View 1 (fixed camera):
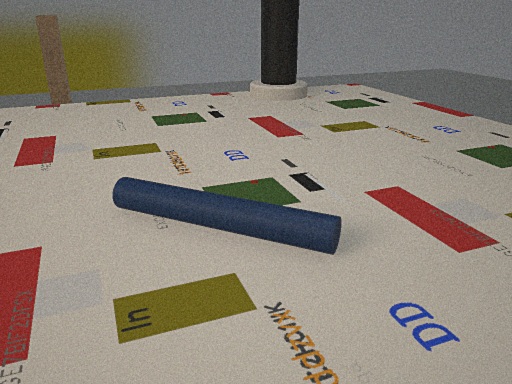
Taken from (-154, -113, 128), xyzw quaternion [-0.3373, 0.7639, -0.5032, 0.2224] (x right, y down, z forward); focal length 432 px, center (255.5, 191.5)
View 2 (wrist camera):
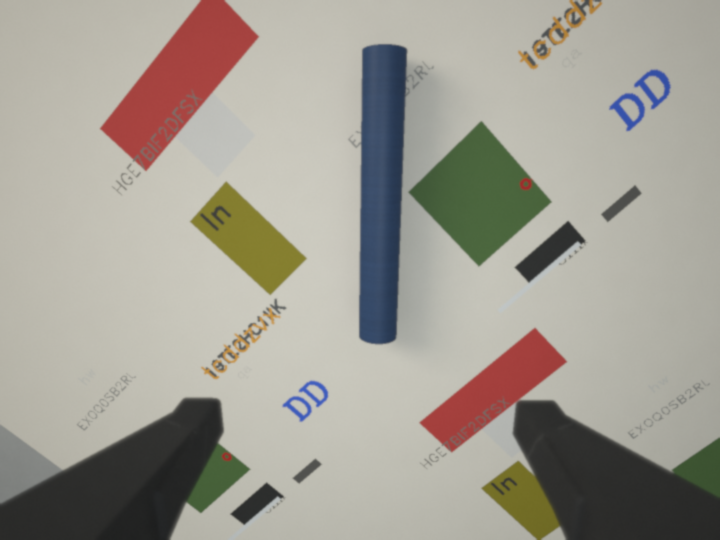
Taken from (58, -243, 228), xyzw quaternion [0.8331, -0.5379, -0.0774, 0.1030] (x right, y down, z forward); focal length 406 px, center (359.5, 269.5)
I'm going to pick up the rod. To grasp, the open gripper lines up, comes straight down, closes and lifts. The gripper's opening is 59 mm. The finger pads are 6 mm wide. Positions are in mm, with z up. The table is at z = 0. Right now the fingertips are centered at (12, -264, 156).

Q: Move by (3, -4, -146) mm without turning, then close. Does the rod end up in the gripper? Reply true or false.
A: true

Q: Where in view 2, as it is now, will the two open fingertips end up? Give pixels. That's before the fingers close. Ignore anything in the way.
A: (323, 253) and (430, 253)

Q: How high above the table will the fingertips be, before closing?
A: 9 mm

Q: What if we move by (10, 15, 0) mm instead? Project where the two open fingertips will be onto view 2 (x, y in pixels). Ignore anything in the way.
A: (166, 348) and (468, 349)

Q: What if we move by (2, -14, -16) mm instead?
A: (302, 392) and (544, 393)

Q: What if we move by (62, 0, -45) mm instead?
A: (353, 137) and (571, 136)

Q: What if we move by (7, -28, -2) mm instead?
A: (363, 433) and (644, 435)
